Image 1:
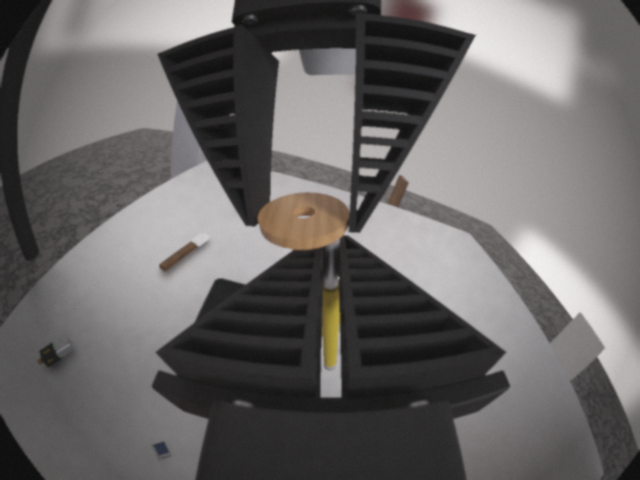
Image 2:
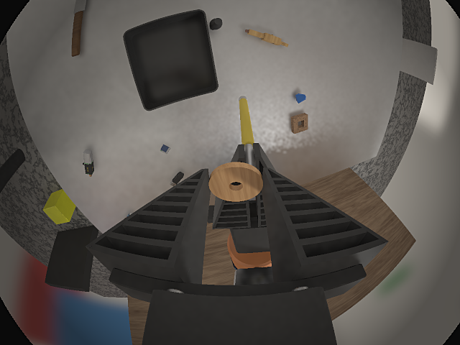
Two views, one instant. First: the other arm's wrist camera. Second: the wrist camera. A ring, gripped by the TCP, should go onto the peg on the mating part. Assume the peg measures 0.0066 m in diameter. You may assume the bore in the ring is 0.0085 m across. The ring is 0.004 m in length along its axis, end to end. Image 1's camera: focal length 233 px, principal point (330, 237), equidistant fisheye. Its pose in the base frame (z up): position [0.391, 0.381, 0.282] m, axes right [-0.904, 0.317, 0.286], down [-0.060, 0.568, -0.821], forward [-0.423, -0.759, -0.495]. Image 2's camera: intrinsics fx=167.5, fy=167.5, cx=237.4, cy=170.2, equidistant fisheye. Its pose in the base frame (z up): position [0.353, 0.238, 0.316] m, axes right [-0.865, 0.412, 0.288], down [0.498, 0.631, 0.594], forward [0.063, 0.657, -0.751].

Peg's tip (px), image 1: (331, 239)
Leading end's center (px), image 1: (304, 221)
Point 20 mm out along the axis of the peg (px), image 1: (331, 193)
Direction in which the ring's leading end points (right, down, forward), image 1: [-0.01, 0.80, 0.60]
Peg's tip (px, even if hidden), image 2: (251, 170)
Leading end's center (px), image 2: (235, 181)
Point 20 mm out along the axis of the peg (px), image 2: (253, 195)
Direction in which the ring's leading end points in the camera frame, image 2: [-0.02, -0.71, 0.70]
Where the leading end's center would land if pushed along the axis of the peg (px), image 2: (235, 171)
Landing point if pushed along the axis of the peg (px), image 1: (305, 239)

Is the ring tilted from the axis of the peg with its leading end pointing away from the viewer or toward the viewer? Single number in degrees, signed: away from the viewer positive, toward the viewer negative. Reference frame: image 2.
0

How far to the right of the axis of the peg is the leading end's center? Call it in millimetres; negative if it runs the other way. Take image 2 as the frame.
-10

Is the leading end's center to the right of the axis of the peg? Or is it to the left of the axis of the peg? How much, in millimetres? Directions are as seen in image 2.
Left, 10 mm
